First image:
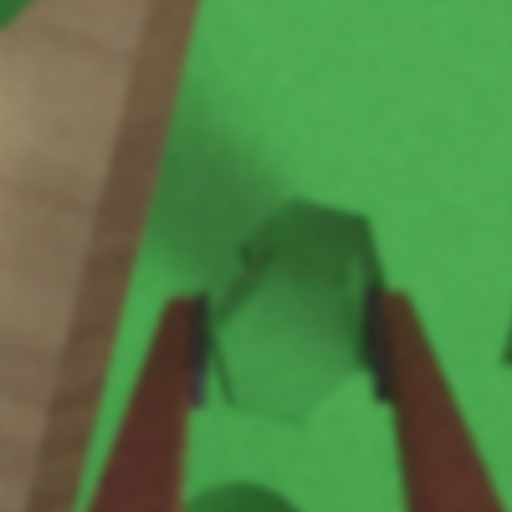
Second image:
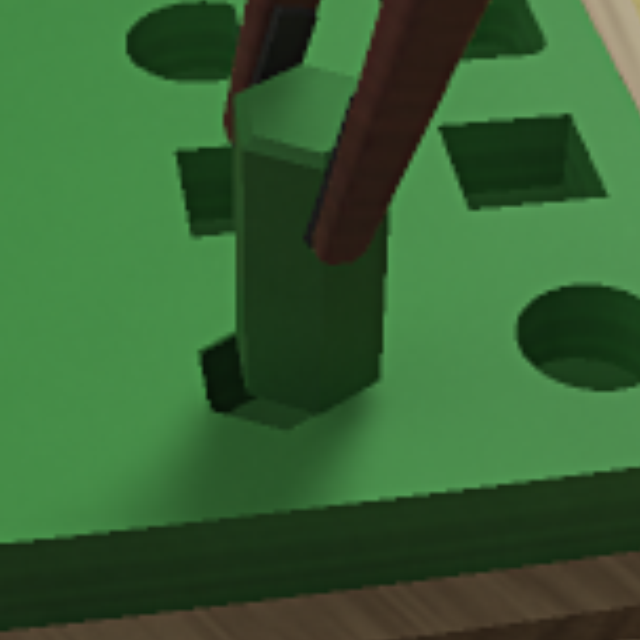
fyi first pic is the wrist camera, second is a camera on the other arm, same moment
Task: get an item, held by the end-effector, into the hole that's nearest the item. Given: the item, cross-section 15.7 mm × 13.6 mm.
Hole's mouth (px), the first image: (313, 269)
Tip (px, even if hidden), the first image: (304, 298)
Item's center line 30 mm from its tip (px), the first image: (288, 345)
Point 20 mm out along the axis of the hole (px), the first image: (313, 296)
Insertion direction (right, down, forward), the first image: [0.04, 0.09, 0.99]
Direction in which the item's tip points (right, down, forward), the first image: [0.08, 0.10, 0.99]
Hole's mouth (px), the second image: (274, 372)
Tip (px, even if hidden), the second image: (307, 366)
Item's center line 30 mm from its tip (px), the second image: (311, 135)
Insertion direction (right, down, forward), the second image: [-0.02, 0.75, 0.66]
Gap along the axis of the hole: 0 mm
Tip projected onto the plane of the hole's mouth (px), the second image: (307, 369)
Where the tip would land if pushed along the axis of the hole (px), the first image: (304, 298)
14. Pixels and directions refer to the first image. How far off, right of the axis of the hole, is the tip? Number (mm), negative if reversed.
-1
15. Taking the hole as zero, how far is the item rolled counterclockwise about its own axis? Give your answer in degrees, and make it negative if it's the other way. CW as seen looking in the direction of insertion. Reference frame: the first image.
-1.2
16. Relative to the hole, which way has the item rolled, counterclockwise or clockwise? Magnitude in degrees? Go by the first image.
Clockwise, 1.2 deg
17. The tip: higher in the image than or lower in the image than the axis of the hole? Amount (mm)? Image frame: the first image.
Lower, 3 mm
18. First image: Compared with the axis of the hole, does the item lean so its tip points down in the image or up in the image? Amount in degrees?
Down, 0.6 deg
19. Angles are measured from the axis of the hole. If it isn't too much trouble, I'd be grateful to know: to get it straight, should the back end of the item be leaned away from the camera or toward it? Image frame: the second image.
Away
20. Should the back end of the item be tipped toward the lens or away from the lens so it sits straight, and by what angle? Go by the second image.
Away from the lens, 2.3°
